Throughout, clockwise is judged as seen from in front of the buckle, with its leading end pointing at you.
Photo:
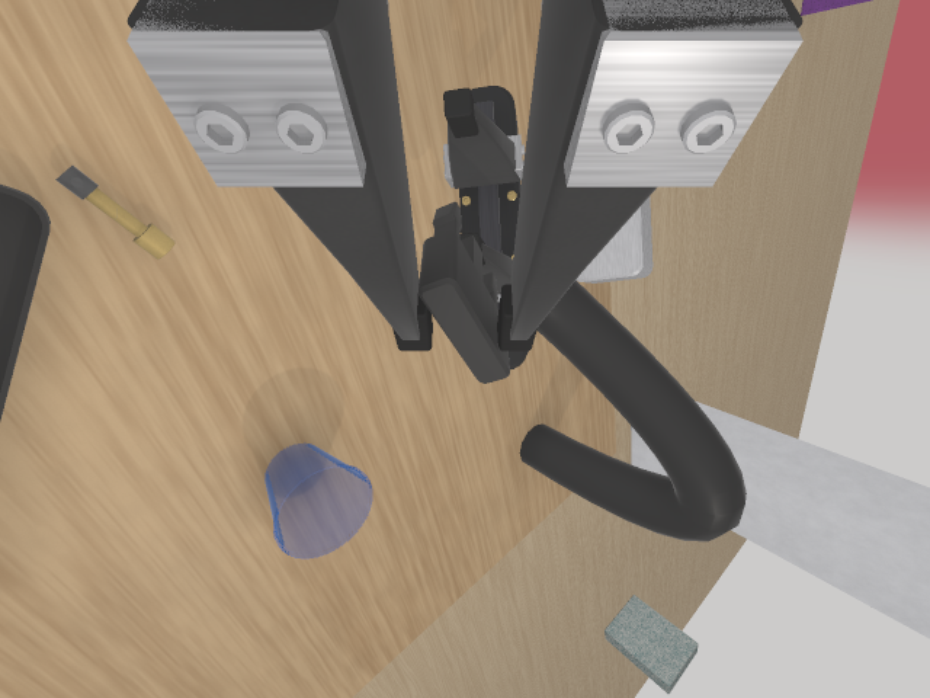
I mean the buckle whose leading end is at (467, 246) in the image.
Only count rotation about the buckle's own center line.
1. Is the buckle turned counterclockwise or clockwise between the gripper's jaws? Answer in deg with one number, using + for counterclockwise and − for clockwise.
-24
